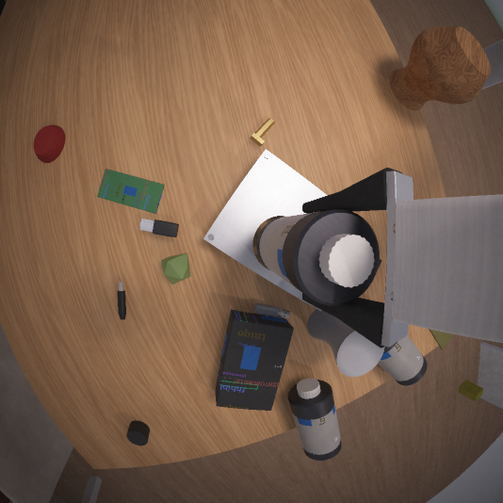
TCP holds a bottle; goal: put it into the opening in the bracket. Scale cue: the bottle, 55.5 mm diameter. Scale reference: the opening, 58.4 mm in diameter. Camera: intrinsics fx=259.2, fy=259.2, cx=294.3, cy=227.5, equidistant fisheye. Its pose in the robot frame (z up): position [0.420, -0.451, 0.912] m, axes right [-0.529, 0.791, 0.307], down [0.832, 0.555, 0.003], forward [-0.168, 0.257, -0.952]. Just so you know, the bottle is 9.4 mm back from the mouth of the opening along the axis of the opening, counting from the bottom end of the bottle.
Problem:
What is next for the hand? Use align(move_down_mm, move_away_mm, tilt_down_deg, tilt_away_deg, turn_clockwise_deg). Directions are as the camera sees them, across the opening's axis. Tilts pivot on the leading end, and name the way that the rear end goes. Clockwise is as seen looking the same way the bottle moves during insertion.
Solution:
align(-0.5, -0.6, 0, 0, 0)
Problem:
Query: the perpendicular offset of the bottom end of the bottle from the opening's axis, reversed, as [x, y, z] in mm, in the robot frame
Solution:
[-0.3, -0.7, 0.0]
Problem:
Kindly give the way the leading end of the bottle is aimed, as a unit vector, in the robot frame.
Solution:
[0.00, 0.00, -1.00]
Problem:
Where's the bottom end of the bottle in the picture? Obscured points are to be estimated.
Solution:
(283, 245)
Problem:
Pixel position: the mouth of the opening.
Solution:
(280, 244)
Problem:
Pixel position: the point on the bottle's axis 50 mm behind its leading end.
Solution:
(300, 249)
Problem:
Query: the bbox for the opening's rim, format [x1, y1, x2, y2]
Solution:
[252, 215, 307, 271]
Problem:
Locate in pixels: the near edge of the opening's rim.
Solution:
(253, 237)
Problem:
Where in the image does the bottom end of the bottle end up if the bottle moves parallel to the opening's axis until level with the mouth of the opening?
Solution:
(281, 244)
